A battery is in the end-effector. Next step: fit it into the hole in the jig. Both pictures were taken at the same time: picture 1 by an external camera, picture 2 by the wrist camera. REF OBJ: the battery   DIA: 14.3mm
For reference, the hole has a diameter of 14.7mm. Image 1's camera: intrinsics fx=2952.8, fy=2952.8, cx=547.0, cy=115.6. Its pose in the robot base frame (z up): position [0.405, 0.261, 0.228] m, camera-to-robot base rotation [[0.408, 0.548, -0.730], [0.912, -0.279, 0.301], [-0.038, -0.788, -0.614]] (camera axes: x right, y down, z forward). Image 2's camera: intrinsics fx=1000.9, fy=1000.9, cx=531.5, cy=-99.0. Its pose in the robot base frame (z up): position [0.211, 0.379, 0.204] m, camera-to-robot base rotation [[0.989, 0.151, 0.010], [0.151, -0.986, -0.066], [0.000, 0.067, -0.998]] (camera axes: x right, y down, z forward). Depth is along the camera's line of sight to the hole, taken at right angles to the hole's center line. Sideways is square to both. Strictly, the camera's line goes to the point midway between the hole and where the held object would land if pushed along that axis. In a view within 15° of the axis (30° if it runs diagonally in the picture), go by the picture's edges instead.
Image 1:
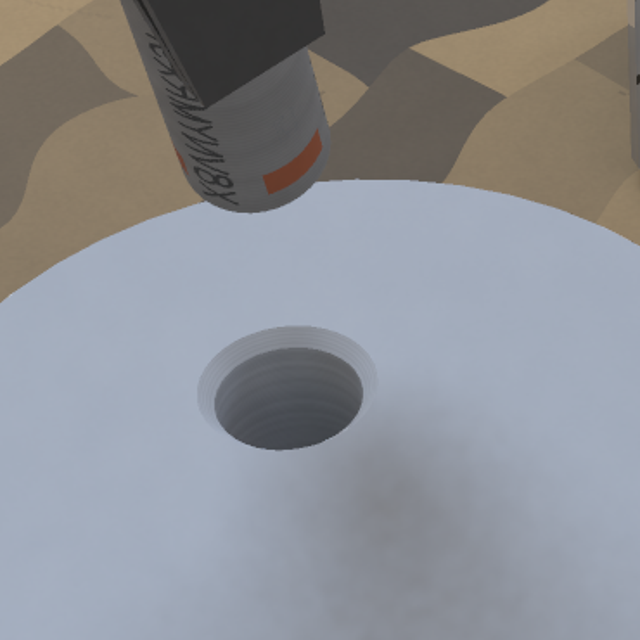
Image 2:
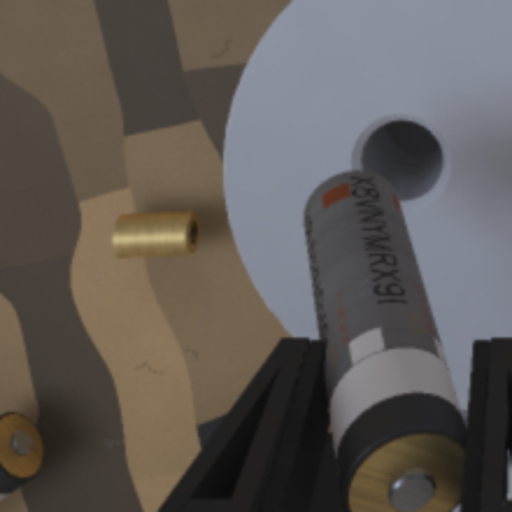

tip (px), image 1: [256, 148]
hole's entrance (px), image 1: [287, 386]
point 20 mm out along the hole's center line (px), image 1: [267, 231]
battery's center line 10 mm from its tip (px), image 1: [238, 94]
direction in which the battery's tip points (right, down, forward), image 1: [0.07, 0.51, 0.86]
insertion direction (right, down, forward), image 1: [0.04, 0.79, 0.61]
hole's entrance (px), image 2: [401, 163]
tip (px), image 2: [351, 210]
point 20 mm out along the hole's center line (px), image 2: [384, 205]
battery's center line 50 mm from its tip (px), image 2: [410, 484]
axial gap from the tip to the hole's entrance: 26.6 mm
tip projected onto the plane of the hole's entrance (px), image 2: [378, 154]
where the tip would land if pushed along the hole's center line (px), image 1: [282, 357]
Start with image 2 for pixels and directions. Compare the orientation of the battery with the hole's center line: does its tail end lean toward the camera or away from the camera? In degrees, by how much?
away, 6 degrees
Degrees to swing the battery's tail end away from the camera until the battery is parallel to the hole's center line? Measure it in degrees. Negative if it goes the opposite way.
-6
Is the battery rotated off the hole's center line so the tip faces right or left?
left
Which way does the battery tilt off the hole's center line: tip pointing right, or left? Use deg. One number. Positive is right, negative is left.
-21
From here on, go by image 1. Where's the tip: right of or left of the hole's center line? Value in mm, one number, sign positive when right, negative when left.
-0.1
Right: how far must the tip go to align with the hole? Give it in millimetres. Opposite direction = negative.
0.1
